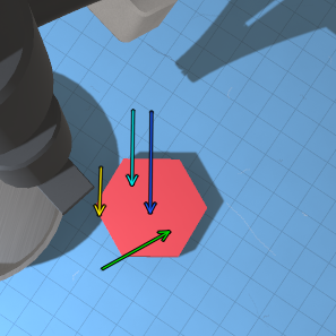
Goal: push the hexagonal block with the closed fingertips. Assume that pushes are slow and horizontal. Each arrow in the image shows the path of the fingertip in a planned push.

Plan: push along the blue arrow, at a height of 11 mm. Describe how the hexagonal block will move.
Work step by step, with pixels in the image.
The push goes from (151, 111) to (150, 212).
In the image, it goes mostly down.
The center of mass is at (150, 208).
The push's line passes through the center of mass.
Pushing down, through the center of mass, slides it with almost no turn.
Answer: It slides along with almost no turn.
